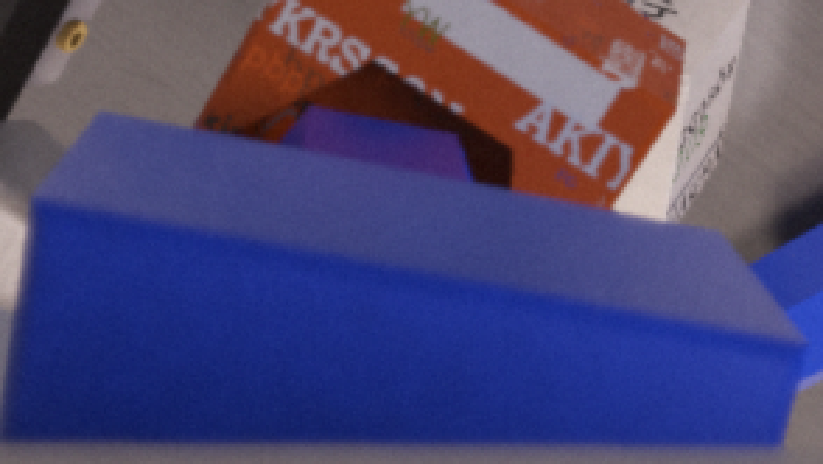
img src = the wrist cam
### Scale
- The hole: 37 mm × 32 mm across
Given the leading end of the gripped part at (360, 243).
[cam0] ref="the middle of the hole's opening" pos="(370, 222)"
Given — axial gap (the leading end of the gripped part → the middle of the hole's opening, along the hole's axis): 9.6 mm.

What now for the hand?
Swing the gripped part's back end 10.0 deg left, pivoting on its leading end. Turn it 20.2 deg clockwise, as seen from its back end. Then push it straight in.
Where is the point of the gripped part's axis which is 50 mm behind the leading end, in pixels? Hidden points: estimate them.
(358, 377)
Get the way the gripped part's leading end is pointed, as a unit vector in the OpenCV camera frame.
[-0.07, -0.30, 0.95]
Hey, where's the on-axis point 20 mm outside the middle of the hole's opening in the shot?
(337, 263)
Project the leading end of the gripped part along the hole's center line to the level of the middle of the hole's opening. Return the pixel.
(374, 224)
